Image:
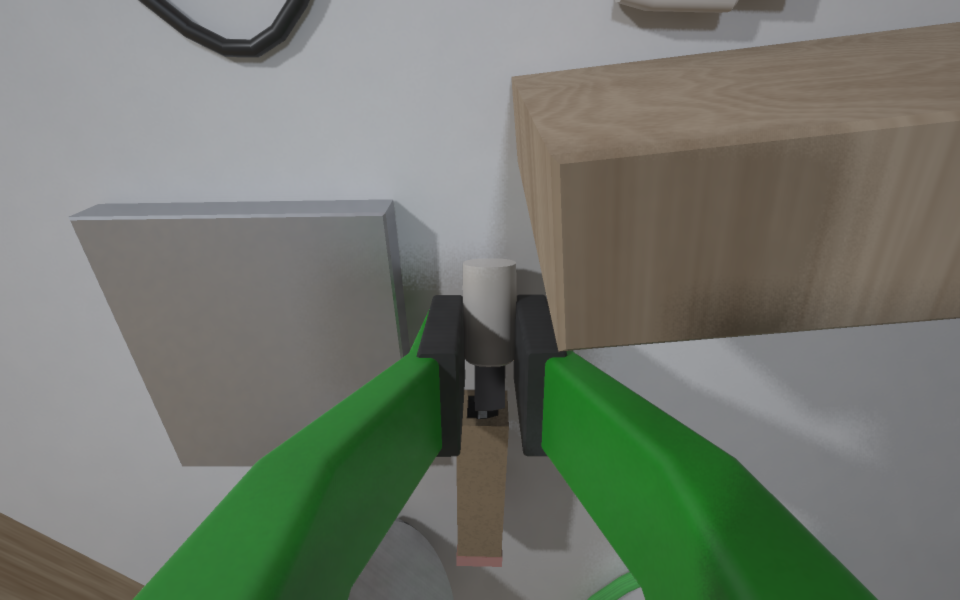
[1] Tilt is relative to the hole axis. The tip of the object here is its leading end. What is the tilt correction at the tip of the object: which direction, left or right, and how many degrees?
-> Left, 2°
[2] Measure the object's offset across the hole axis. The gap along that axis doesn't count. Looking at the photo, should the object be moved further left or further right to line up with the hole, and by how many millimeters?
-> Further left, 1.7 mm
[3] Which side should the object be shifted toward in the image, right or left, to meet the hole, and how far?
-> Left, 1.7 mm
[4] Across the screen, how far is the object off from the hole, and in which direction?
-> 1.7 mm to the right
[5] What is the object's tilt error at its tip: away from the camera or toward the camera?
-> The tip is off by 13° toward the camera.
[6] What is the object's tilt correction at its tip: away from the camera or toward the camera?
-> The tip needs 13° away from the camera.
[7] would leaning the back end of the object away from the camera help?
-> no
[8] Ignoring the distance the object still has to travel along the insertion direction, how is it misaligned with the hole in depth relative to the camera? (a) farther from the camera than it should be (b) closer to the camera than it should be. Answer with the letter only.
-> b
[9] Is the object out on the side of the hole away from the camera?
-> No
